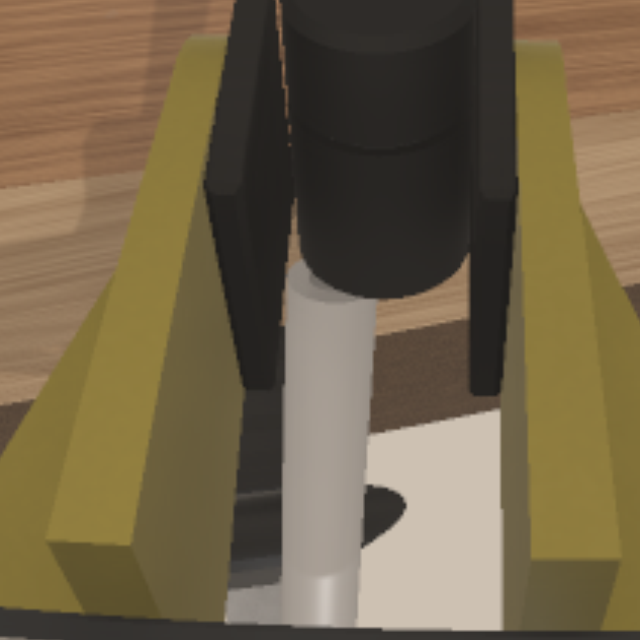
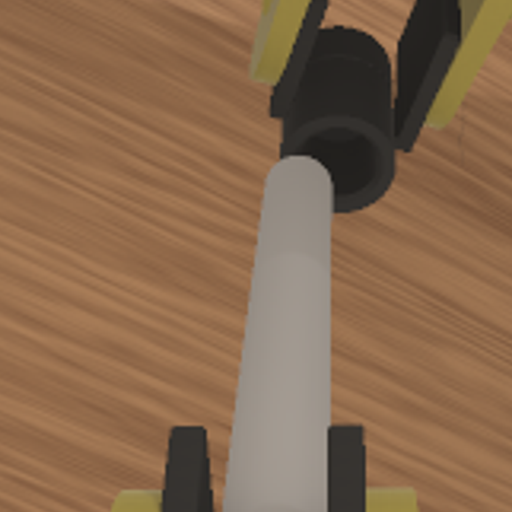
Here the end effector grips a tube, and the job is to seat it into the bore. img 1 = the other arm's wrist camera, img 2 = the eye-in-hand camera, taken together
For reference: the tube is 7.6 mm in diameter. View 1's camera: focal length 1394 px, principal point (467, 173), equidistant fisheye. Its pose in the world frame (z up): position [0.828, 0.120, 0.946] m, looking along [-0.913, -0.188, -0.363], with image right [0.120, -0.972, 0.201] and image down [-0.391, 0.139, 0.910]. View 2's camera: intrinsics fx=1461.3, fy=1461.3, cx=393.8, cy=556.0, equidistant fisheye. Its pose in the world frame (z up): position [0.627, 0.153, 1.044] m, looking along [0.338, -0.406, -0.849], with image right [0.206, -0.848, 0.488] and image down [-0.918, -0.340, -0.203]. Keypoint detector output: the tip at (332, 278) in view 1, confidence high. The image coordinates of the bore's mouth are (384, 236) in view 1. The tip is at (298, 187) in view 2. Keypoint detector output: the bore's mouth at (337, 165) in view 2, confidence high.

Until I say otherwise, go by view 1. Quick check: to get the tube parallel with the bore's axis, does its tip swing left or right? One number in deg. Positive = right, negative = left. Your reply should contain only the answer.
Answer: -5

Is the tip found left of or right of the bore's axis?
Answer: left

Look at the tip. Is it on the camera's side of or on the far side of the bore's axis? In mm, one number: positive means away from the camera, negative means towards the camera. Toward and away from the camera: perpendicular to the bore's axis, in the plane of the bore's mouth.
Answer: 1.1

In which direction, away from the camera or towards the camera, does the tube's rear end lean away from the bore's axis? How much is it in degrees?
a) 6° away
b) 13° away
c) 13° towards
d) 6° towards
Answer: c

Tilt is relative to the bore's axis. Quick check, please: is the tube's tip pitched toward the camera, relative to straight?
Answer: No
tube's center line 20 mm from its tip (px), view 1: (324, 464)
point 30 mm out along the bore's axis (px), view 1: (391, 463)
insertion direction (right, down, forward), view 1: [0.02, -0.75, -0.66]
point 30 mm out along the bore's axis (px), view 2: (337, 323)
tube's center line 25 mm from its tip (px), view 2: (292, 267)
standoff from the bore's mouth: 5.6 mm
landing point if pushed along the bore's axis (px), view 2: (299, 161)
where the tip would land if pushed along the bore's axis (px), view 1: (329, 229)
